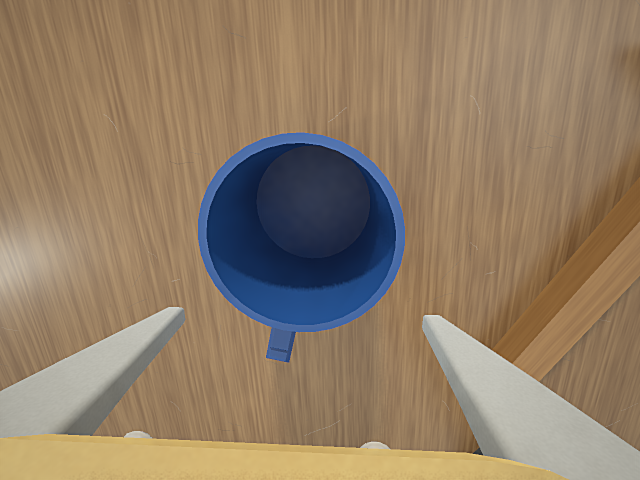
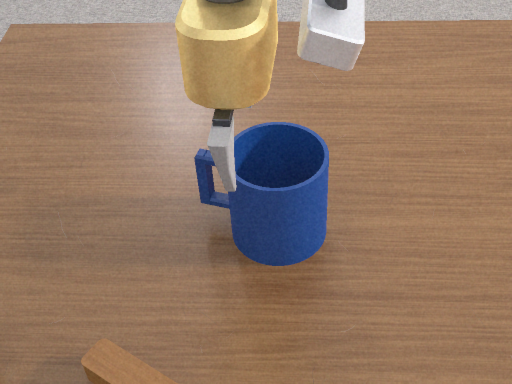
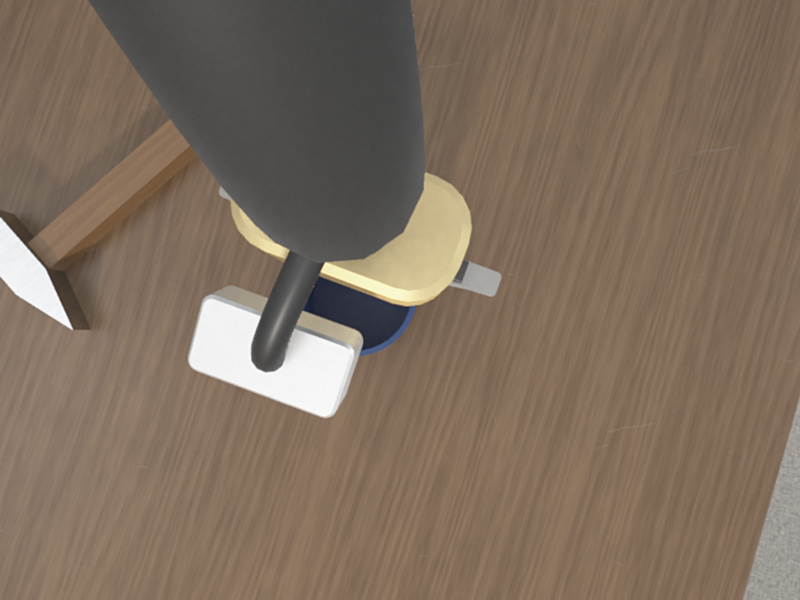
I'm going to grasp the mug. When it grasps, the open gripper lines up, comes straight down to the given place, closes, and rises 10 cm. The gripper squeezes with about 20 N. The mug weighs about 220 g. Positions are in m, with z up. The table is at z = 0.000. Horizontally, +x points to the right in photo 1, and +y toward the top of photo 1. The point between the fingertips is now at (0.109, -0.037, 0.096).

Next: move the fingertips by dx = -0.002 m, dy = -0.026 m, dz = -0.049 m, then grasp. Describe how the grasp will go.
It's held firmly, and lifts cleanly.

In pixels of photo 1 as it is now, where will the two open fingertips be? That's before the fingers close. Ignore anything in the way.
(228, 309) and (389, 314)

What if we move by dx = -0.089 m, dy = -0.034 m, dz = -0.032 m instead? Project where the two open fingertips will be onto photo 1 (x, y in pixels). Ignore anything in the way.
(58, 335) and (228, 341)

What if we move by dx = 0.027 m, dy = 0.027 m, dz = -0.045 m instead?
(272, 221) and (457, 225)

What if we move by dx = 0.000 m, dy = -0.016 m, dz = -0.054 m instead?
(232, 290) and (392, 294)

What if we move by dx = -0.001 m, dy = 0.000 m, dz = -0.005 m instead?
(187, 307) and (415, 314)
